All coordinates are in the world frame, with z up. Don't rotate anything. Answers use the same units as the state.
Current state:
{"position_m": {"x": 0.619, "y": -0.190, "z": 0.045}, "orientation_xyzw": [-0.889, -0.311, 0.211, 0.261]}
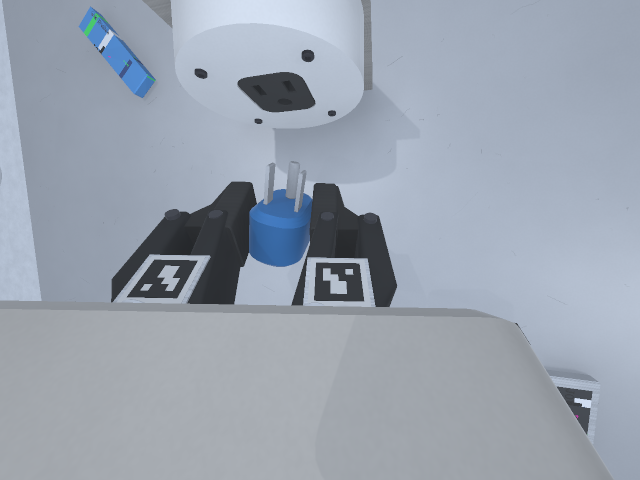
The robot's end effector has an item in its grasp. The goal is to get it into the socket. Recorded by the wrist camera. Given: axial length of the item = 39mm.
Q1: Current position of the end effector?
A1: {"x": 0.619, "y": -0.190, "z": 0.045}
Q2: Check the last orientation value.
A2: [-0.889, -0.311, 0.211, 0.261]
